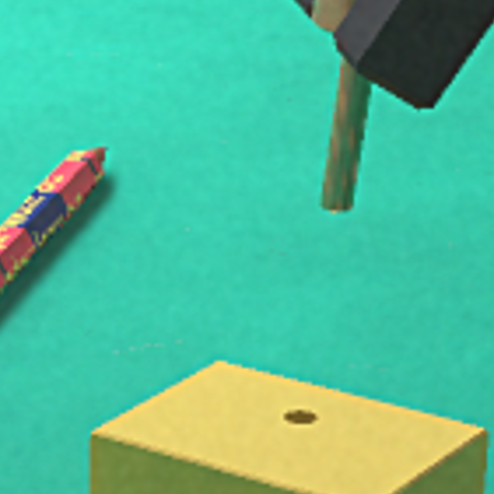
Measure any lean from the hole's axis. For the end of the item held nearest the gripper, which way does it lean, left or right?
right
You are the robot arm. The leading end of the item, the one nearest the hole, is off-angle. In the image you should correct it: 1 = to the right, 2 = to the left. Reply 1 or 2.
1
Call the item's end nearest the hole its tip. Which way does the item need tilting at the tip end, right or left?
Right
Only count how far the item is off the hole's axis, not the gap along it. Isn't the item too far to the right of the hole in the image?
Yes
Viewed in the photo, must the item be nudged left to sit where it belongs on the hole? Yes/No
Yes
